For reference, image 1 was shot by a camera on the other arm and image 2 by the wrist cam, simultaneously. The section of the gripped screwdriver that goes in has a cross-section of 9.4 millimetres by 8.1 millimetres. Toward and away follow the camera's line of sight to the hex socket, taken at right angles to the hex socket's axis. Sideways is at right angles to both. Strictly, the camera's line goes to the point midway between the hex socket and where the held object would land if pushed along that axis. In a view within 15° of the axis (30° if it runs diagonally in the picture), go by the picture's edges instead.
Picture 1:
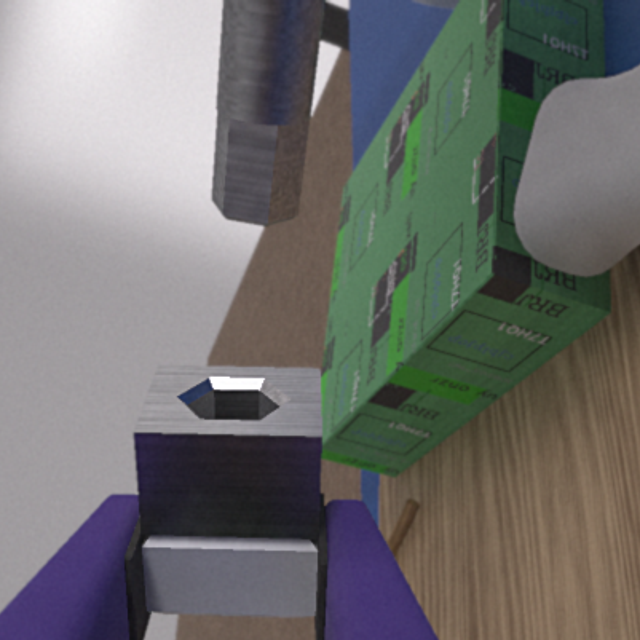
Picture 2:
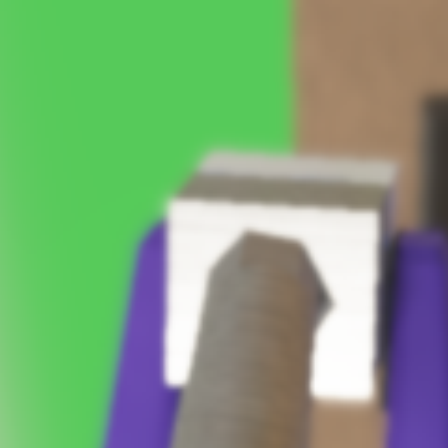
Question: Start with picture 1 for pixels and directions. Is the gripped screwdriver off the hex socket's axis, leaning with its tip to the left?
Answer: Yes

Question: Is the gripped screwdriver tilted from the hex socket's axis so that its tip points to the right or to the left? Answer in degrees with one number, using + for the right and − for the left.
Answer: -5

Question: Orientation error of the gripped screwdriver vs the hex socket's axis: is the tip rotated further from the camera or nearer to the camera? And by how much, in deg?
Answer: Further, 5°

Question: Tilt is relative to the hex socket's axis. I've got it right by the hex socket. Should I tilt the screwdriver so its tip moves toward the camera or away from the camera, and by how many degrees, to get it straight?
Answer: Tip toward the camera, 5°

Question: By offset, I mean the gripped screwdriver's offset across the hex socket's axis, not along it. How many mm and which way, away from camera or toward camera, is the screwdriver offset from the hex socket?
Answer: 6.8 mm away from the camera.

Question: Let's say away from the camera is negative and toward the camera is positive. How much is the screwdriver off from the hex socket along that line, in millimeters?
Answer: -6.8 mm

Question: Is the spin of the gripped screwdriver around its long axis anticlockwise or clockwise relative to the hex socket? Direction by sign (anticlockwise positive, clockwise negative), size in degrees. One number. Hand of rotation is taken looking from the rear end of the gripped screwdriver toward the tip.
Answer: -11

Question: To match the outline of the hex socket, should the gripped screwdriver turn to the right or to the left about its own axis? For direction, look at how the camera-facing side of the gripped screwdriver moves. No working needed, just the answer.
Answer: Right
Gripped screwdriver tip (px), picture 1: (254, 212)
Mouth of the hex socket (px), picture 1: (233, 397)
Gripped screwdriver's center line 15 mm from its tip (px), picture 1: (268, 57)
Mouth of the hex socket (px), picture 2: (270, 299)
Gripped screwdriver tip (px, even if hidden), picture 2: (264, 277)
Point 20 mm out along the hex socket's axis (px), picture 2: (236, 363)
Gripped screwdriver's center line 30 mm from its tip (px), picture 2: (244, 426)
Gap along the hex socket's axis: 1.80 cm
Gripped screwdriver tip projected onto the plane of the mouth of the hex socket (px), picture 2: (293, 226)
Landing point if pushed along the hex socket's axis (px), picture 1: (254, 372)

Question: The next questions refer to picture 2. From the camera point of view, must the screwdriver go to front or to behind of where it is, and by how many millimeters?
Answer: To behind, 7.0 mm

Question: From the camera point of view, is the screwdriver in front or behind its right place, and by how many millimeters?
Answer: In front, 7.0 mm
